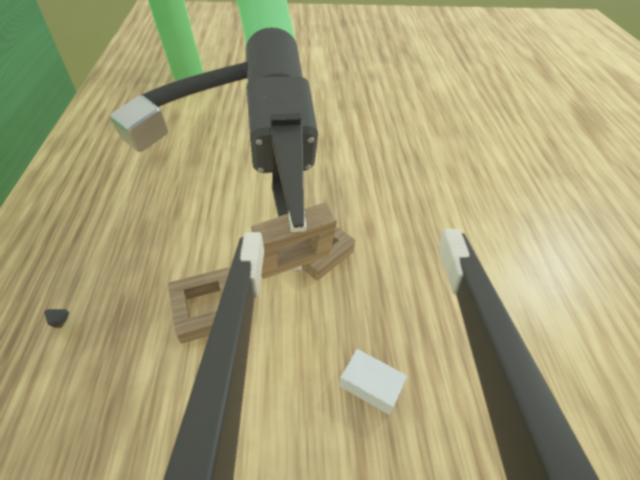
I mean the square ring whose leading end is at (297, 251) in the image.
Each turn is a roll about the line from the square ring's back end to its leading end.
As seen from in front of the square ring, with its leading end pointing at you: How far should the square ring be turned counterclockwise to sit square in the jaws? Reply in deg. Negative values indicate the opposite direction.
0

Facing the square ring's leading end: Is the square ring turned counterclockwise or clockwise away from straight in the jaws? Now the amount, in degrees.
0 degrees

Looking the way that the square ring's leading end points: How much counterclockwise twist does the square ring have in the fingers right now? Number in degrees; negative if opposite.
0
